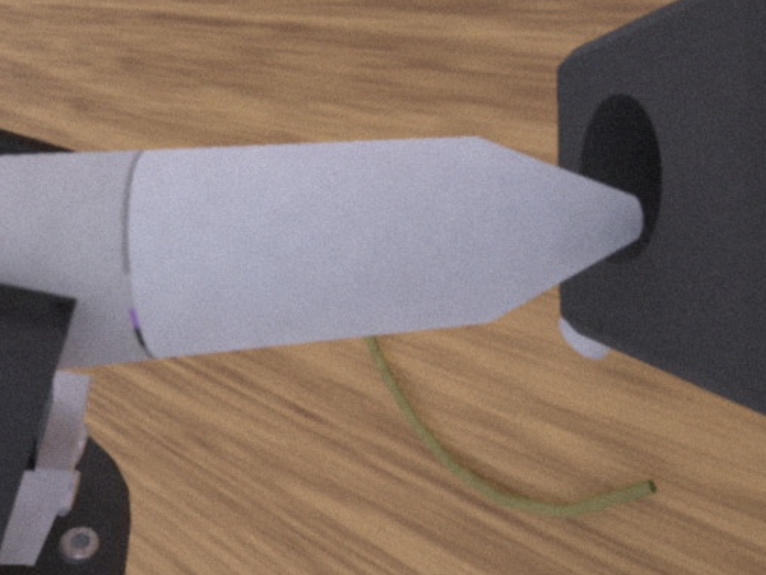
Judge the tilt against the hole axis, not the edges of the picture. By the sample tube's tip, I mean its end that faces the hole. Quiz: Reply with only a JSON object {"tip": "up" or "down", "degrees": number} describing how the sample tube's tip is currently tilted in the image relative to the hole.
{"tip": "up", "degrees": 3}
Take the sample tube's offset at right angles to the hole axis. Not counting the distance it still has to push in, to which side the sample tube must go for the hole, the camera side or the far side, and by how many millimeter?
To the far side, 5.2 mm.
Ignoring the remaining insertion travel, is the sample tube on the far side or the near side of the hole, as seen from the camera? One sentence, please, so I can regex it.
It is on the near side.
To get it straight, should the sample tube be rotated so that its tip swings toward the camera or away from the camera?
Away from the camera
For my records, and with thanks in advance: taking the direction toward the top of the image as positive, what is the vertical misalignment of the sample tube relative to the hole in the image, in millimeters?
-3.9 mm
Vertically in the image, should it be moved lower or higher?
Higher
